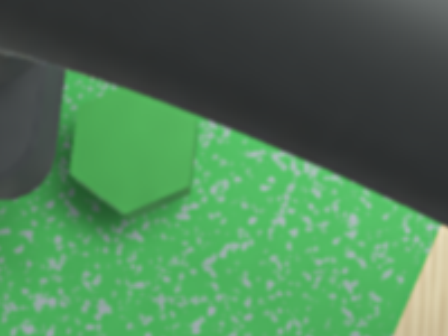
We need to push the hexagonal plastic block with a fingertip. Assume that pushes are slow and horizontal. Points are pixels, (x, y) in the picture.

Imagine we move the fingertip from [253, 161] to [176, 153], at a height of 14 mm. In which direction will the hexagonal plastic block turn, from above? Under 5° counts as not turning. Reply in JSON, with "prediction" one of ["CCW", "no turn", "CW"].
{"prediction": "no turn"}
